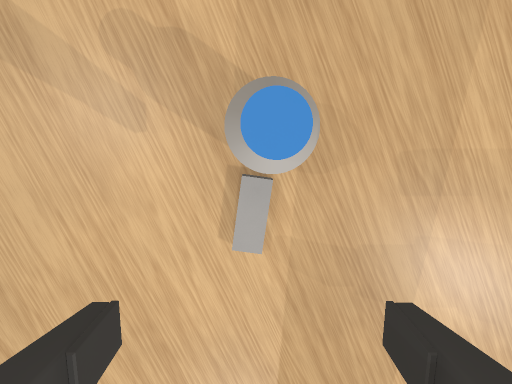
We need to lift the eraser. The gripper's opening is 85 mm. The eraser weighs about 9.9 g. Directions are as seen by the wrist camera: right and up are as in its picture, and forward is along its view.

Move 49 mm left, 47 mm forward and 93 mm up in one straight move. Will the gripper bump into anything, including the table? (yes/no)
yes

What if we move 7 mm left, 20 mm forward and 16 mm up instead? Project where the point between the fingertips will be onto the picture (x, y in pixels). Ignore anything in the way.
(235, 260)

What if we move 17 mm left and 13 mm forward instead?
(207, 306)
